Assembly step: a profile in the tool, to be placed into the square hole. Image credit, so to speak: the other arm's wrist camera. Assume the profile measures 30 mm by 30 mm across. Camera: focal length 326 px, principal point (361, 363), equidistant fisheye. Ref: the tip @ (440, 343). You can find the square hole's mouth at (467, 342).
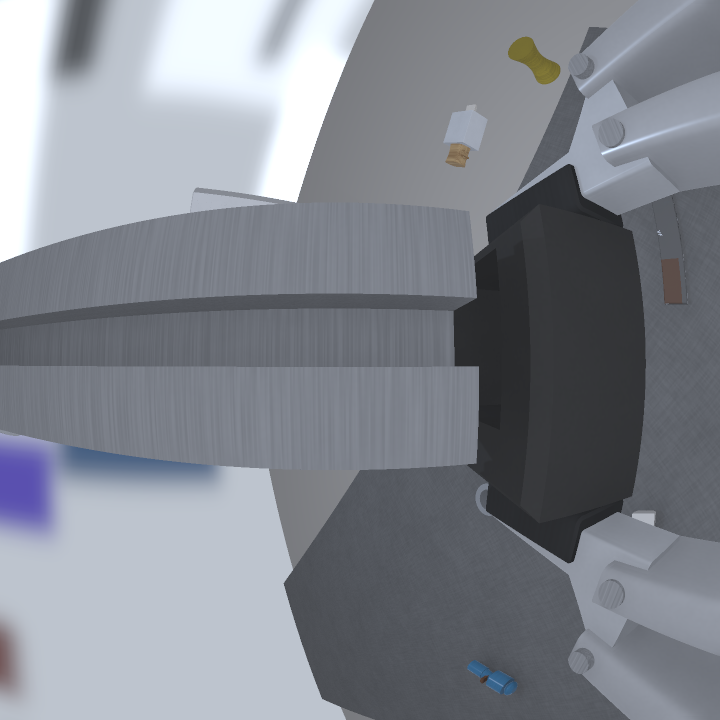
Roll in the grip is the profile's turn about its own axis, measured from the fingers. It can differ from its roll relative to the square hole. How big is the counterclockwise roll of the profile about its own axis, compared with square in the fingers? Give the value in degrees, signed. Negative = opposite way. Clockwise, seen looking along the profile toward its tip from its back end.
-20
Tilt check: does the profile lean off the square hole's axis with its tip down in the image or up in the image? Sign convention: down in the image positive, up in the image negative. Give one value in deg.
0
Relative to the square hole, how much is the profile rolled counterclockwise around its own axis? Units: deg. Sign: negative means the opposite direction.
1
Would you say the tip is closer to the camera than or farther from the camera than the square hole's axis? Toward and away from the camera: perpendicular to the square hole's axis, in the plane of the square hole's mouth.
closer
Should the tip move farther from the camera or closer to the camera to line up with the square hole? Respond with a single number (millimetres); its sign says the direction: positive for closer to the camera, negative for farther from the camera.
-14.6
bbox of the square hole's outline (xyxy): [443, 247, 499, 429]
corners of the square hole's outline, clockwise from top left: (443, 287), (496, 247), (499, 429), (444, 406)
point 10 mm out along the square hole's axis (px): (421, 341)
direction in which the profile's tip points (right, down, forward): [1.00, 0.00, 0.06]
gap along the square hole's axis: 10.5 mm
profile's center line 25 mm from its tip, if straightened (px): (278, 342)
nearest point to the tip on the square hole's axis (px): (418, 341)
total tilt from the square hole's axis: 0°
